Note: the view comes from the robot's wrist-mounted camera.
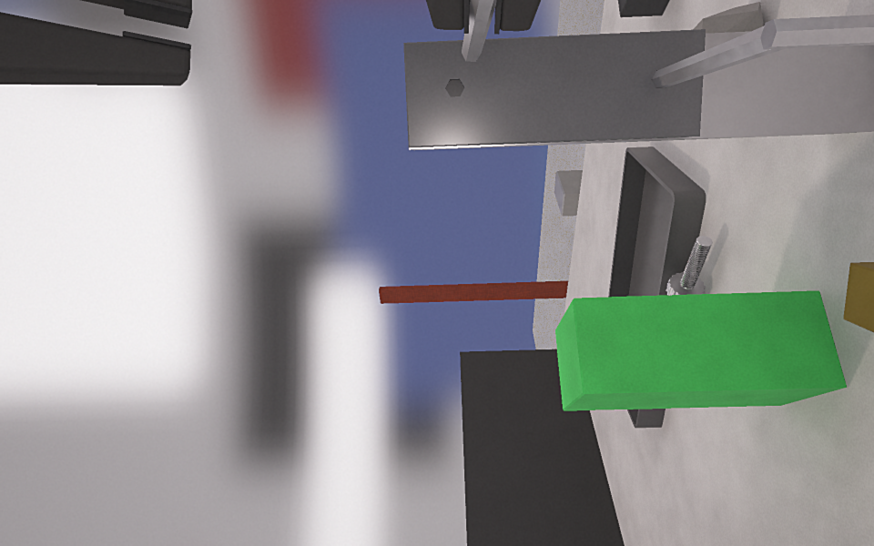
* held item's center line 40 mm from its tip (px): (482, 6)
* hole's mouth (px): (455, 87)
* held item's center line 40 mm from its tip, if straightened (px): (477, 19)
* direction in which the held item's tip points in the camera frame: [0.00, -0.13, 0.99]

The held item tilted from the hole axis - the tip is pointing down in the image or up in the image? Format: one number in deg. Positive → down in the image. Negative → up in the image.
4

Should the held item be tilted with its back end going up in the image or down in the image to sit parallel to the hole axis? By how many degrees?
down, 4°

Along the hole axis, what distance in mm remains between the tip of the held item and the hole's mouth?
Unclear from nearly end-on: about 0 to 19 mm. A side view would help.
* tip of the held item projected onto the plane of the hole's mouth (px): (470, 58)
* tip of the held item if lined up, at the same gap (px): (455, 84)

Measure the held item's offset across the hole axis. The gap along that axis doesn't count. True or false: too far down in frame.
False

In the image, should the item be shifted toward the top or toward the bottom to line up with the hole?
Toward the bottom
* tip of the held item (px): (471, 53)

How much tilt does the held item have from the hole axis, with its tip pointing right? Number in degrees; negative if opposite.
-1
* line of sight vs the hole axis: 7°
